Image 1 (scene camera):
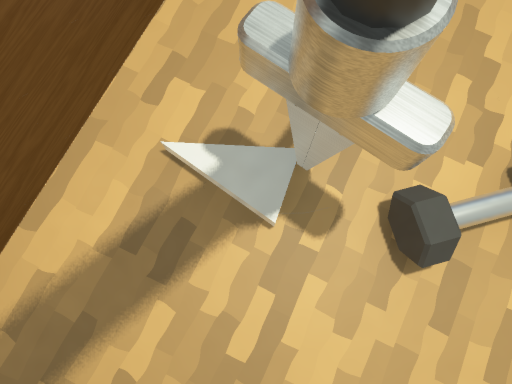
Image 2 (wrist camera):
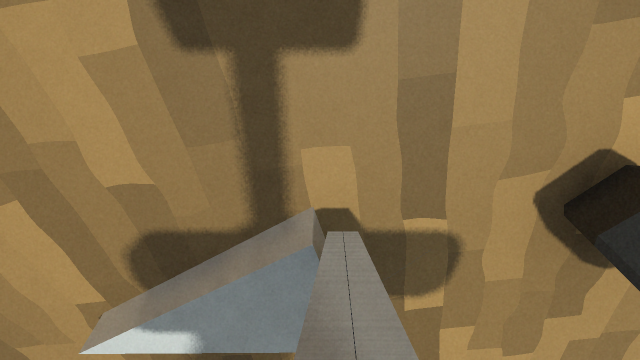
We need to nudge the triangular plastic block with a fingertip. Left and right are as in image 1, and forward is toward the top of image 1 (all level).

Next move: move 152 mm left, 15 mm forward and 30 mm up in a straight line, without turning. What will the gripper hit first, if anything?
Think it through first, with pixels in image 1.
Path of the gripper's tip: (306, 161) to (139, 134)
Height above the table: 16 mm to 46 mm
After 1 mm, a finger hits the triangular plastic block at (295, 162).
Answer: The triangular plastic block
